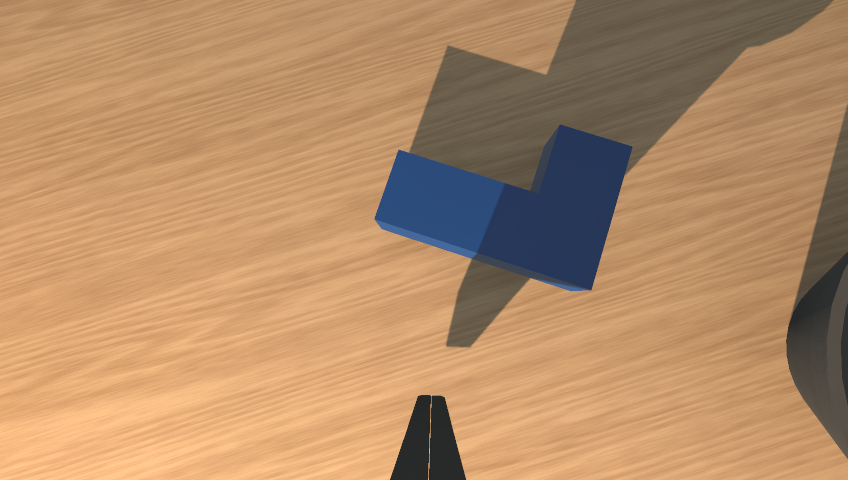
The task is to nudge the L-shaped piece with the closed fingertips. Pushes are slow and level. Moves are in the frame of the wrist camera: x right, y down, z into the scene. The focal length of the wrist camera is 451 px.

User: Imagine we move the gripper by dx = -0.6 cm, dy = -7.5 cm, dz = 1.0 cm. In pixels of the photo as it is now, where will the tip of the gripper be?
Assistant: (412, 176)

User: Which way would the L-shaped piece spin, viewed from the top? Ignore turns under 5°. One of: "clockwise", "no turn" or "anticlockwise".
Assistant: clockwise

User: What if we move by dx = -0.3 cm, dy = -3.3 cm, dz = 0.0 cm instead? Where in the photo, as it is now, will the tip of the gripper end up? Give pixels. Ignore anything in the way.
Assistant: (420, 302)
